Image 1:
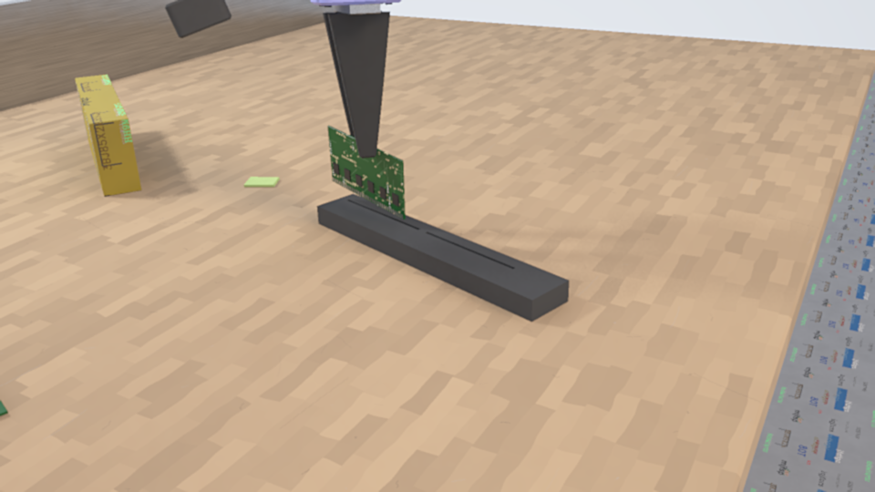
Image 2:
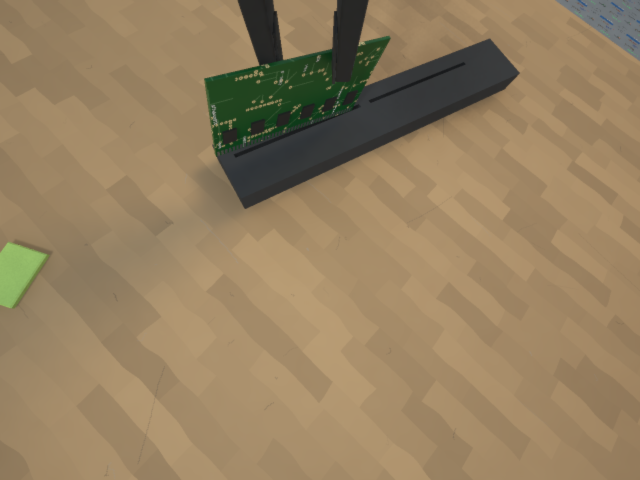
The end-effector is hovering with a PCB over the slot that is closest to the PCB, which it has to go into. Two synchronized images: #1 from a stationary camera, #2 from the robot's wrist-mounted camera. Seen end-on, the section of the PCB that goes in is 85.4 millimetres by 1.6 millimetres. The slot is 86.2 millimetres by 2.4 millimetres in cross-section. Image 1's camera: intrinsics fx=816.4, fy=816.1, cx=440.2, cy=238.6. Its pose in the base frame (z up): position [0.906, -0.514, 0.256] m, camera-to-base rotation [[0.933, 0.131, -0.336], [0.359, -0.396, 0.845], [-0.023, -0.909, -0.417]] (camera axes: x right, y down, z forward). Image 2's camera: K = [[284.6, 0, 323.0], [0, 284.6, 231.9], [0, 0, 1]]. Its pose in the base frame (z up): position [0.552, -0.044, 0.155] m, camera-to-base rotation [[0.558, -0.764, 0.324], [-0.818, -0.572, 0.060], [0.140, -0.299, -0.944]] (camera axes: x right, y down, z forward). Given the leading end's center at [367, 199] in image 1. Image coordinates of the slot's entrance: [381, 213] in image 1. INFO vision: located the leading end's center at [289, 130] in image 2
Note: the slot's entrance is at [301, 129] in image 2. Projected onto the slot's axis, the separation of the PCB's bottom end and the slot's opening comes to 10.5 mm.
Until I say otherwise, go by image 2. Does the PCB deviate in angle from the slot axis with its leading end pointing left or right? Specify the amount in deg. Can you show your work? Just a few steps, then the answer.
Leading end at [289, 130]
30 mm back along its center line: [300, 90]
If it were straight, that would be at [291, 88]
The difference has a component of 9.4 px right
At about 2.22 px/mm, that's 9.4 / 2.22 = 4.2 mm
Its rear end leans asin(4.2 / 30) = 8° that way, so its leading end points left
So: Left, 8 deg

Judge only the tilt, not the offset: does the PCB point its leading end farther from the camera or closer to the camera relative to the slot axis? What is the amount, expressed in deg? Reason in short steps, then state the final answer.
Leading end at [289, 130]
30 mm back along its center line: [300, 90]
If it were straight, that would be at [291, 88]
The difference has a component of 0.7 px closer to the camera
At about 1.76 px/mm, that's 0.7 / 1.76 = 0.4 mm
Its rear end leans asin(0.4 / 30) = 1° that way, so its leading end points farther from the camera
So: Farther, 1 deg

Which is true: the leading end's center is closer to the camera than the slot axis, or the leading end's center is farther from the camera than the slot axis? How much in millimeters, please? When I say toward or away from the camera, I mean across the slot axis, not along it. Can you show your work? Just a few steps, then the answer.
Image 2: leading end at [289, 130], slot at [301, 129]
Image 1: leading end at [367, 199], slot at [381, 213]
Let g be the gap along the axis, d the offset away from image 2's camera, and s the offset to the right in image 2
s ≈ -6.6 mm
In image 2 it looks -1.5 mm out along the axis: 0.61 g + 0.79 d + 0.02 s = -1.5
In image 1 it looks 11.8 mm out along the axis: 0.92 g + 0.04 d - 0.38 s = 11.8
Solving: g = 10.5 mm, d = -9.9 mm
So: Closer, 9.9 mm

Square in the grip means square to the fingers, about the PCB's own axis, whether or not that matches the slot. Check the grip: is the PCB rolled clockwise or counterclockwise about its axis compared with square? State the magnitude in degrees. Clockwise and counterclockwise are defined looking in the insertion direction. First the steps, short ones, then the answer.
Across its leading end, its midline runs from [219, 154] to [347, 110]
Square in the fingers, that would run from [211, 117] to [357, 141]
So it's rolled about 30° counterclockwise
So: Counterclockwise, 30 deg

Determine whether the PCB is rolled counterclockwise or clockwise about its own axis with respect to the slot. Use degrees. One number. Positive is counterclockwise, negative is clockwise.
1

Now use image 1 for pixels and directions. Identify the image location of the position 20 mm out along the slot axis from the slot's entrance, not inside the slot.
[380, 189]

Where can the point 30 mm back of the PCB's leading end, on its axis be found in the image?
[365, 165]

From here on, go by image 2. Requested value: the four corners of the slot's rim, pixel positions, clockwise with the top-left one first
[235, 153], [357, 104], [359, 107], [237, 157]

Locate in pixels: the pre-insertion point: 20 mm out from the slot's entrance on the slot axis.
[304, 105]

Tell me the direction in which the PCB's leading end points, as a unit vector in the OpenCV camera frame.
[-0.28, 0.27, 0.92]

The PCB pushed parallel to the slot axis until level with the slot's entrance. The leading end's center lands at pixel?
[289, 141]

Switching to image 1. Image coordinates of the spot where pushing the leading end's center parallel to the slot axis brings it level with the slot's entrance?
[368, 212]
